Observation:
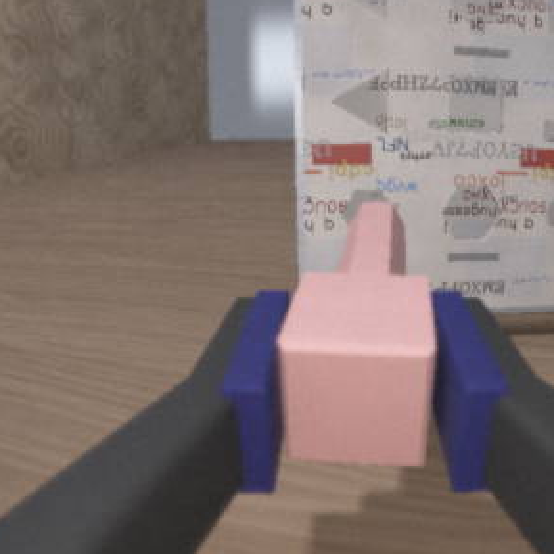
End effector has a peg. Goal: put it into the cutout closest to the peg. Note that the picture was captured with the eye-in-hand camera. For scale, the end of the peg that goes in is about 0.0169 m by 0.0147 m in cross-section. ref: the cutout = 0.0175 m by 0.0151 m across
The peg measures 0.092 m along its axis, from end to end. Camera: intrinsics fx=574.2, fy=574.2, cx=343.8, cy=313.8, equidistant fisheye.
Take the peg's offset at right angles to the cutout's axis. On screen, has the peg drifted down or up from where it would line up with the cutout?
Up
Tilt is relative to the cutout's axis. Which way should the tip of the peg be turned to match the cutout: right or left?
Left
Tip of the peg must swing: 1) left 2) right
1
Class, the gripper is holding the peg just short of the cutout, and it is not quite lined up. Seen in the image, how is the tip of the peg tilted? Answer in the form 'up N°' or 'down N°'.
up 6°
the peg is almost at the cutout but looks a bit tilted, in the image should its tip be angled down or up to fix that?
its tip should be angled down.
